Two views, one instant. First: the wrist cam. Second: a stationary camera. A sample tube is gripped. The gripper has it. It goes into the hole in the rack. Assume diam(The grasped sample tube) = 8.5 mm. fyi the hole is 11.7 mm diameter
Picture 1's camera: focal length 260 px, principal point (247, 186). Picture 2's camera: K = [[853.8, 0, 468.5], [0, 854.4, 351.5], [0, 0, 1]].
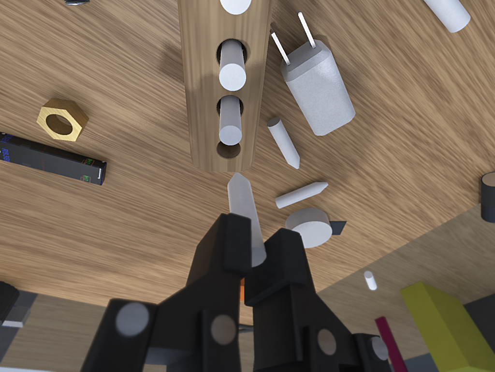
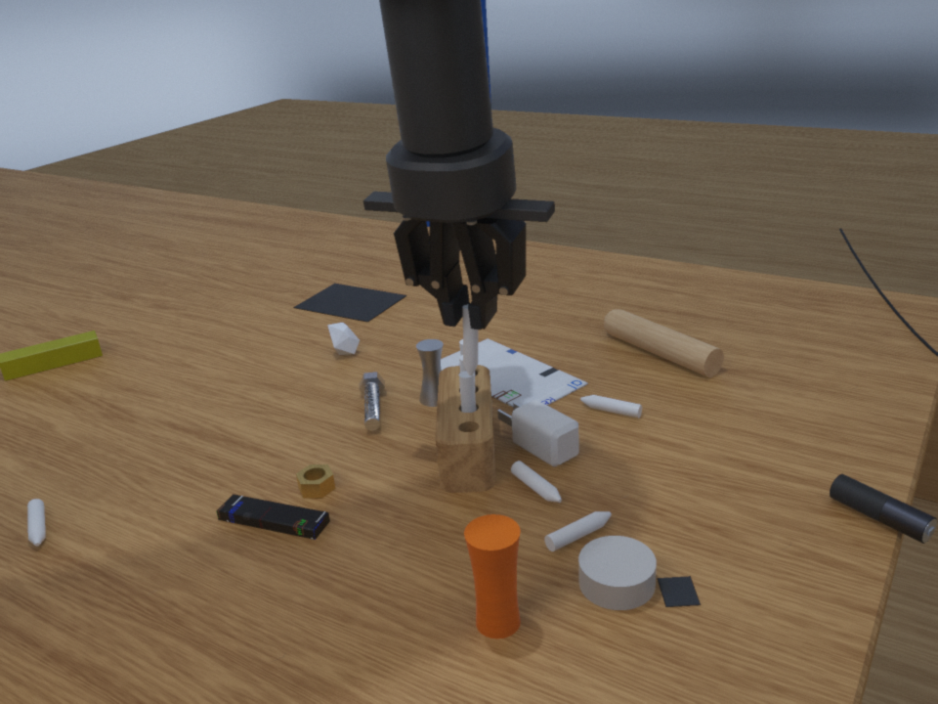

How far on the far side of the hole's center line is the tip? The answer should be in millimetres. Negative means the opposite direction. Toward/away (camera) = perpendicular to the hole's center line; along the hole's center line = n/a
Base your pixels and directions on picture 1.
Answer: -8
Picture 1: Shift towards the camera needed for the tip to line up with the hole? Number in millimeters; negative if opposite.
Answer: -8
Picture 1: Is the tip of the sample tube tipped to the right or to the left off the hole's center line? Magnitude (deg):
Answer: left, 3.9°
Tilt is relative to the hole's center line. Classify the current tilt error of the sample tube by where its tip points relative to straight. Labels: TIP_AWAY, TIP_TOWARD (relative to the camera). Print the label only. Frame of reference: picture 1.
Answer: TIP_AWAY
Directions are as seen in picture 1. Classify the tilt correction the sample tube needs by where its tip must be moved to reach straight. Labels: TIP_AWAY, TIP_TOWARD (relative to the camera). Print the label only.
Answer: TIP_TOWARD
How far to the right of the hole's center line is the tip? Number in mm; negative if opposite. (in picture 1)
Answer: +3
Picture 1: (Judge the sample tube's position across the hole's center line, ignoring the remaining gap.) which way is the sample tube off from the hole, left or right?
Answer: right
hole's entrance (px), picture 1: (228, 149)
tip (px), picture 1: (237, 174)
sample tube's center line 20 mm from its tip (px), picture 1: (242, 208)
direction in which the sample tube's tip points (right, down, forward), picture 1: [-0.12, -0.59, 0.80]
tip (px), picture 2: (470, 375)
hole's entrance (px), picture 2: (468, 426)
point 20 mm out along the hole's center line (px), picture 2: (466, 395)
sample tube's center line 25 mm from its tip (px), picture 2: (470, 332)
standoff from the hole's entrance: 28 mm
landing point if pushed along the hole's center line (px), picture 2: (473, 418)
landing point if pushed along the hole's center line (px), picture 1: (235, 135)
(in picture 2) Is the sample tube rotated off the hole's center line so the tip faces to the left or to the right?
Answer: left
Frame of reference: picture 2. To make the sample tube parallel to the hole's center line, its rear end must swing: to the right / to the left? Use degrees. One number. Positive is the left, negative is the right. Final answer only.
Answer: +3.8
